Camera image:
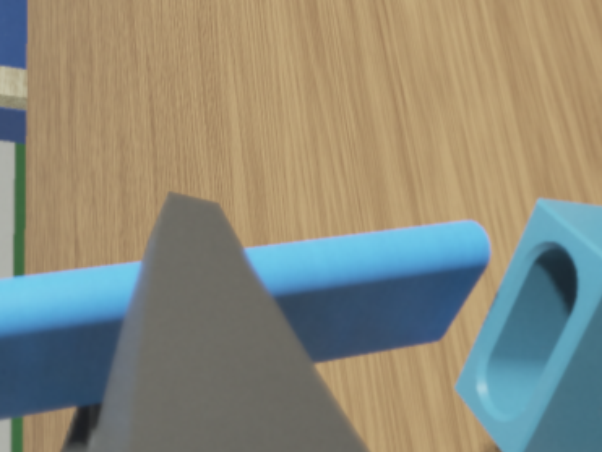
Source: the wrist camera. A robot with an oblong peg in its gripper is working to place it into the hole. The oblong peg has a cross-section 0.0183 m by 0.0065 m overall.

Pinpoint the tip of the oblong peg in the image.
x=449, y=283

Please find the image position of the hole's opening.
x=524, y=333

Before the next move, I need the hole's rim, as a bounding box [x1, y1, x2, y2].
[480, 248, 572, 414]

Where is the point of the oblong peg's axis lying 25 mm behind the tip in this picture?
x=266, y=311

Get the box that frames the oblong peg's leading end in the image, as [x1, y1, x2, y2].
[414, 220, 490, 342]

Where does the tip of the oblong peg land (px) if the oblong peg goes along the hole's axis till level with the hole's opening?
x=480, y=286

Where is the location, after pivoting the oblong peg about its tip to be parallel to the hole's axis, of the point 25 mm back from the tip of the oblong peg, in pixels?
x=256, y=265

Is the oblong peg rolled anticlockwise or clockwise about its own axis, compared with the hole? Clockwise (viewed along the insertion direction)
Clockwise

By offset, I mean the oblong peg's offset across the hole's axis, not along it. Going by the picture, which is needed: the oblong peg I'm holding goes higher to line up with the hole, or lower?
lower

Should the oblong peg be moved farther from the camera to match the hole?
No

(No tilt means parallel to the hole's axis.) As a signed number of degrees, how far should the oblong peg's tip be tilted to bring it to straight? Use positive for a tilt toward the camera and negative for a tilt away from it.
+6°
